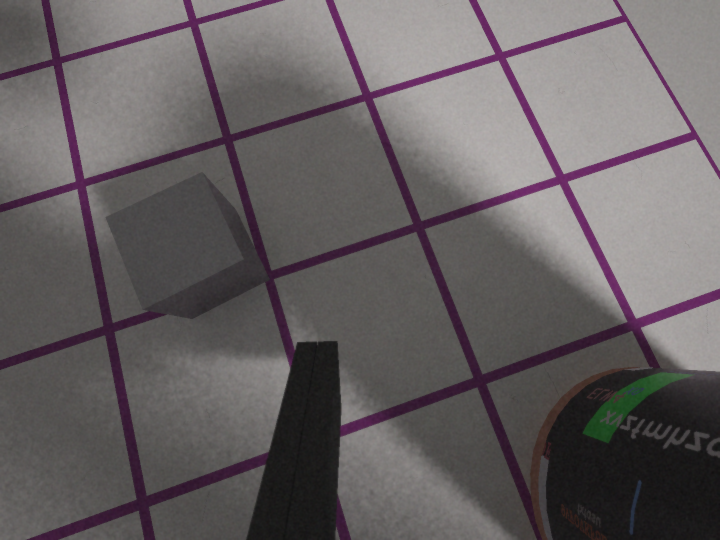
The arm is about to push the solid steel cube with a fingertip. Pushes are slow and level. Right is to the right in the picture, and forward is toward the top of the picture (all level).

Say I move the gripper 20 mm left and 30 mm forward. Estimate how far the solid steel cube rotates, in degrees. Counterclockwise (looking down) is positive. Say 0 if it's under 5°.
24

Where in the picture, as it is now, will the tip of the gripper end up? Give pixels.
[243, 251]

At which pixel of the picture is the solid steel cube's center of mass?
[196, 251]

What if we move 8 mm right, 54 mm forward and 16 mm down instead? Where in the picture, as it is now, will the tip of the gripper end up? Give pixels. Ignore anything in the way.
[355, 189]

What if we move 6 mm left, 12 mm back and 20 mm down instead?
[305, 416]

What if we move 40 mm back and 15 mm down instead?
[323, 536]

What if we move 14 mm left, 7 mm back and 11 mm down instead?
[268, 401]

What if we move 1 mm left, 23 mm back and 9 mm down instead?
[317, 469]
